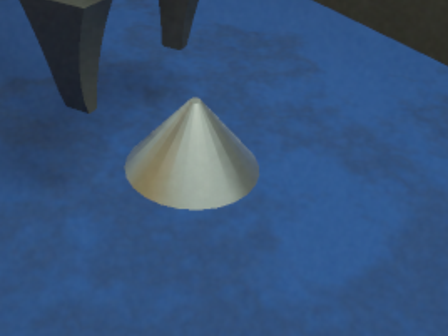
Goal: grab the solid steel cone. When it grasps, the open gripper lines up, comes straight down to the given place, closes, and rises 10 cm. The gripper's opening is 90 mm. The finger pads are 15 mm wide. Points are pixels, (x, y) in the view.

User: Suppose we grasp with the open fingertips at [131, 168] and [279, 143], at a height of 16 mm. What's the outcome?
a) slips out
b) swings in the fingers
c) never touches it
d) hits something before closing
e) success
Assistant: a
